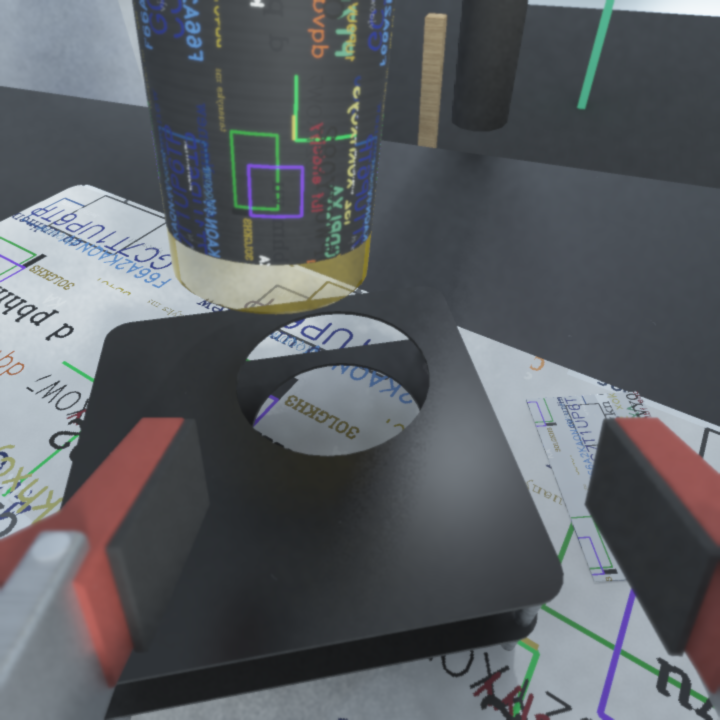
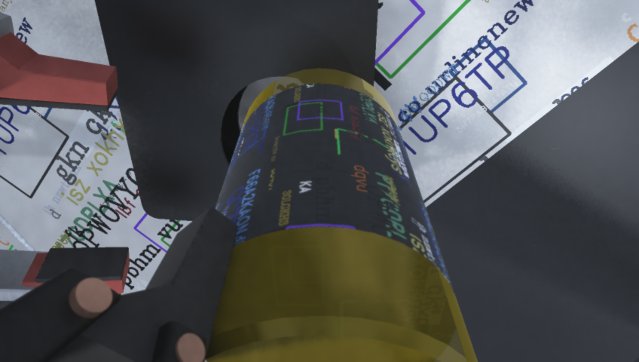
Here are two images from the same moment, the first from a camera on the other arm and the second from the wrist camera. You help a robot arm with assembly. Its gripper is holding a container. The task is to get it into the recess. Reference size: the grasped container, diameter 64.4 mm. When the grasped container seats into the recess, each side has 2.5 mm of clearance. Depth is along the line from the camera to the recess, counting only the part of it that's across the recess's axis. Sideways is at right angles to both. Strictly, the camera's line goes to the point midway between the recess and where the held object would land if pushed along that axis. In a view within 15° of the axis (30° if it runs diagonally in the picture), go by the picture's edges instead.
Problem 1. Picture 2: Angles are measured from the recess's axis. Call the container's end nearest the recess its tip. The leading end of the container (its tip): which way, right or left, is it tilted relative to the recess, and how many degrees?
Left, 10°

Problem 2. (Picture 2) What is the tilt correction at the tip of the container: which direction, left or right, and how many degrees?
Right, 10°

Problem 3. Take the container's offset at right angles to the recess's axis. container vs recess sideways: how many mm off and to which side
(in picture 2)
14.2 mm, right

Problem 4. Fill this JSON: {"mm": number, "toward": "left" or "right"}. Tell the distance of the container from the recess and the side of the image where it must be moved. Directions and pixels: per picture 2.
{"mm": 14.2, "toward": "left"}

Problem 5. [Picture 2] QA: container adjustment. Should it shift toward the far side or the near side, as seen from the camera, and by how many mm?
Far side, 23.4 mm

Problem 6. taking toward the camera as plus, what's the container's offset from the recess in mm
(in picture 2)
+23.4 mm

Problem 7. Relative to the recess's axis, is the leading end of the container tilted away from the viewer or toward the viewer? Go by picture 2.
toward

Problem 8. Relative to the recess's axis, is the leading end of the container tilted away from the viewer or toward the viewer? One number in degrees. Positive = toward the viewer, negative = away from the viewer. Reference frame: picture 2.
+4
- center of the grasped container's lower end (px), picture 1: (272, 265)
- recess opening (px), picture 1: (333, 374)
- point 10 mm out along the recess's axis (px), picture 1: (331, 354)
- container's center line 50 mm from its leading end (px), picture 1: (269, 106)
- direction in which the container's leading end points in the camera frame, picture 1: [-0.09, 0.79, 0.61]
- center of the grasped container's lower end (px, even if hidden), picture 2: (320, 141)
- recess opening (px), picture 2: (285, 144)
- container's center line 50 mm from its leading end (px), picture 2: (320, 218)
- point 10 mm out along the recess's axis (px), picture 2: (281, 151)
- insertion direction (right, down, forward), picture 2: [0.13, -0.45, 0.88]
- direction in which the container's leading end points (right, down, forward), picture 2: [0.00, -0.57, 0.82]
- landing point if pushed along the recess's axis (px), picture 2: (328, 116)
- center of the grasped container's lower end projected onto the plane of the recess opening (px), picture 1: (285, 337)
